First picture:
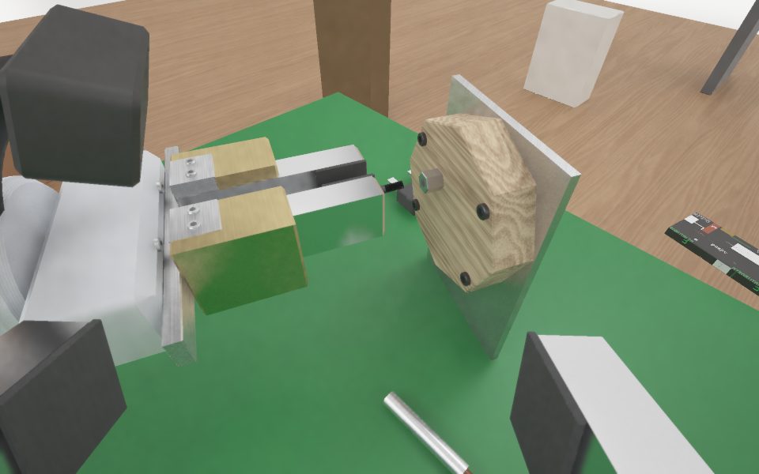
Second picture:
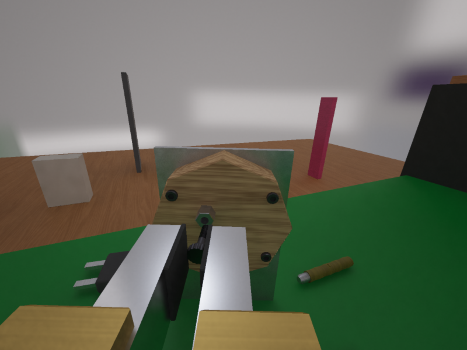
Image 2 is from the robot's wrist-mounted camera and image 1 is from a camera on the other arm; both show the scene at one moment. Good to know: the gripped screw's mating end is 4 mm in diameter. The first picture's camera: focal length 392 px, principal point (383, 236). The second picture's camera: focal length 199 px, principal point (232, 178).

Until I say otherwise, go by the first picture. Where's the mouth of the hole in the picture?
(422, 182)

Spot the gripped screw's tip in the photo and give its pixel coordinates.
(402, 184)

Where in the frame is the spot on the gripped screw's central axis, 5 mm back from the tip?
(392, 187)

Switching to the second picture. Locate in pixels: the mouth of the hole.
(204, 220)

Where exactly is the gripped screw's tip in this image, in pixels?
(206, 227)

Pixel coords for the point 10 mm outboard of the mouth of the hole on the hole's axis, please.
(201, 231)

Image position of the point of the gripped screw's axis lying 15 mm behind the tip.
(199, 251)

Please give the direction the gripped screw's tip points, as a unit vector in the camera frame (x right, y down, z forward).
[0.09, -0.47, 0.88]

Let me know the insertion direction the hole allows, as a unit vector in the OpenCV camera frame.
[0.00, -0.37, 0.93]

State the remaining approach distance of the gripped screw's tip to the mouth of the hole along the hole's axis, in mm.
11.7 mm

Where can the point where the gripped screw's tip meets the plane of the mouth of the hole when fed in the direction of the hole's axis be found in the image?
(208, 214)

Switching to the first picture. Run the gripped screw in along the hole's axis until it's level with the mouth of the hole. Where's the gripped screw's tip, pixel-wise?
(425, 179)

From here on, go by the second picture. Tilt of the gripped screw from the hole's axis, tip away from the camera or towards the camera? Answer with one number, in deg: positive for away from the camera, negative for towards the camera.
-7.7

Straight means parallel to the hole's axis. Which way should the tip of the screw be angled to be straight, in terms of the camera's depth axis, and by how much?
Away from the camera, 7.7°

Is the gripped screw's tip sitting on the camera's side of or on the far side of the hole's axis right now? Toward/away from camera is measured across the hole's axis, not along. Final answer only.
Camera's side

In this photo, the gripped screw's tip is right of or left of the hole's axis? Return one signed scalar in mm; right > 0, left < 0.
+1.6

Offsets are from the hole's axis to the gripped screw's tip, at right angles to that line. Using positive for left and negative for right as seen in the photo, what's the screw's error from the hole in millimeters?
-1.6 mm
